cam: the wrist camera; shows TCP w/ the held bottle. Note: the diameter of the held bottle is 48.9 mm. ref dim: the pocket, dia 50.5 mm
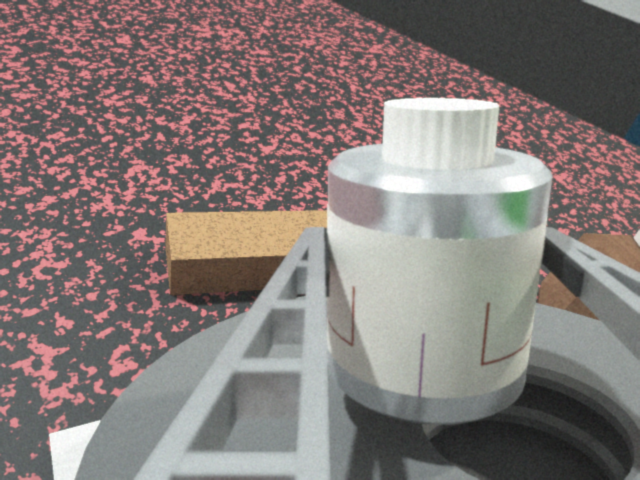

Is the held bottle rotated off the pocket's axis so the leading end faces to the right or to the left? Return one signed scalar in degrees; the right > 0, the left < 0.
0
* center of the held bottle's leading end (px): (423, 369)
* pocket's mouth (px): (522, 417)
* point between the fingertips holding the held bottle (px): (428, 237)
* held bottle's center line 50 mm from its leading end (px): (435, 176)
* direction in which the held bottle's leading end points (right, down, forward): [0.00, 0.95, 0.32]
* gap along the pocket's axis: 10 mm
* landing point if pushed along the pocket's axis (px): (420, 403)
